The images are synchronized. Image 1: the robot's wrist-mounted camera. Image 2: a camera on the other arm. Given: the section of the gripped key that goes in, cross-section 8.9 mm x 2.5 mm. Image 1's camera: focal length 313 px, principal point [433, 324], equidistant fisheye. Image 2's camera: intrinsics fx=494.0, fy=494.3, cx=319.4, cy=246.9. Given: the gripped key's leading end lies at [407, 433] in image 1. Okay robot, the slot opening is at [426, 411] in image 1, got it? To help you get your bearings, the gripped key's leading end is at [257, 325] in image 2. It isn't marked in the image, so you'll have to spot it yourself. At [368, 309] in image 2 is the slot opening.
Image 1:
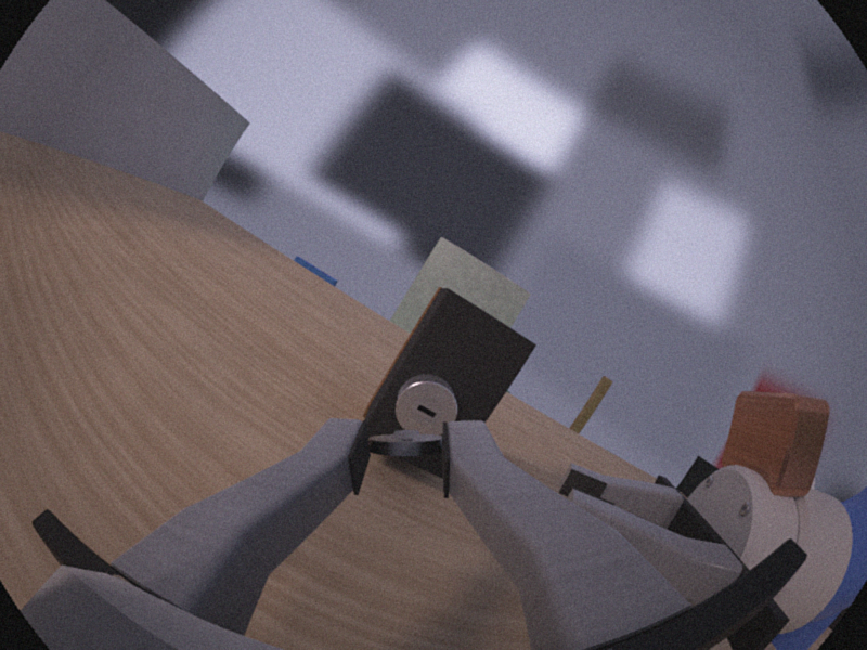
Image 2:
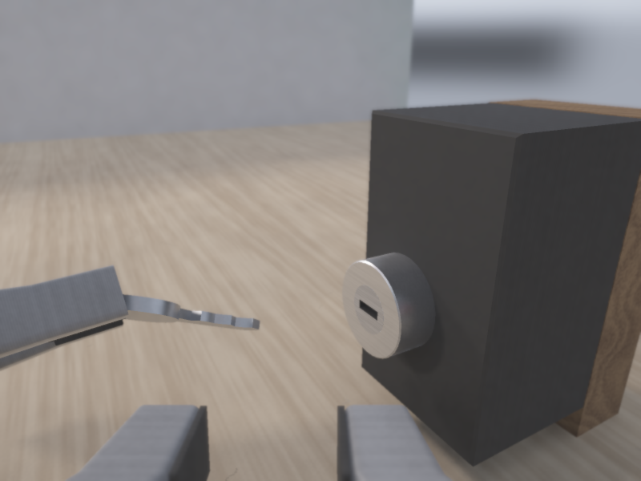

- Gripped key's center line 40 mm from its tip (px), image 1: [406, 447]
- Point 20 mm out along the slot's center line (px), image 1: [427, 429]
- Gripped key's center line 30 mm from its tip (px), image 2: [147, 310]
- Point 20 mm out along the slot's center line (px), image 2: [309, 327]
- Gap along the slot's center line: 31.4 mm
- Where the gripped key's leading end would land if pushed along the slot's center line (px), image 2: [351, 299]
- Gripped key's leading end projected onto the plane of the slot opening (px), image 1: [409, 403]
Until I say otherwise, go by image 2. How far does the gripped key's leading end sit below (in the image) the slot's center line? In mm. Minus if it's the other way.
-4.3
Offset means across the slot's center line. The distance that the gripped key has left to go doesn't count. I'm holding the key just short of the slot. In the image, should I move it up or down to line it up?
down
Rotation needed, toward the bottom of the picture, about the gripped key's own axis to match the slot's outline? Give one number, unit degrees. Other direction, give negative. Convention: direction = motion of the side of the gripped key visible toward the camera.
32
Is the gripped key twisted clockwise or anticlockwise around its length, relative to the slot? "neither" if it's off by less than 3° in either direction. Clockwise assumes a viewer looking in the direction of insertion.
Anticlockwise
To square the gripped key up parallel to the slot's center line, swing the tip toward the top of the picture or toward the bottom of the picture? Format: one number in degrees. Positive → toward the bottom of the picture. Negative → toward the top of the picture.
-22
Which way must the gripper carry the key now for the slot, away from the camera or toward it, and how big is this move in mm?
Toward the camera, 7.8 mm.
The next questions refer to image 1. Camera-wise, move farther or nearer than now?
Farther
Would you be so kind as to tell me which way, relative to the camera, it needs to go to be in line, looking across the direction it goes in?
Away from the camera
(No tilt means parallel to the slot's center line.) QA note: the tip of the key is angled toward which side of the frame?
Left
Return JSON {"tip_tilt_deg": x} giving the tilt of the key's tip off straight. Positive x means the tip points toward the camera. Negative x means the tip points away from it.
{"tip_tilt_deg": -22}
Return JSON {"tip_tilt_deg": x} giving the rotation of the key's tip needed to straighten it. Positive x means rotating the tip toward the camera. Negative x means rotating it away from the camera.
{"tip_tilt_deg": 22}
